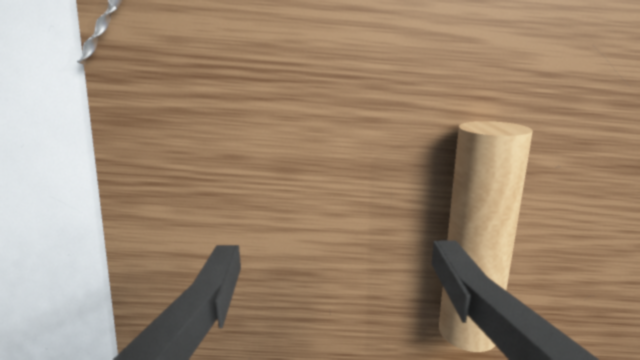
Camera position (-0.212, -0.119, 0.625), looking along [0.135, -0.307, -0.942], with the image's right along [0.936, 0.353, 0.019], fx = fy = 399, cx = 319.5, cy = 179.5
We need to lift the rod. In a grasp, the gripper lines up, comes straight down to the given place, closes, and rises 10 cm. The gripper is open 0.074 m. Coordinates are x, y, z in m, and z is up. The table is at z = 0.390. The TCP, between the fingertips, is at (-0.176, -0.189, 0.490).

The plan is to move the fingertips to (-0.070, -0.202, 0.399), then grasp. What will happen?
It's held firmly, and lifts cleanly.
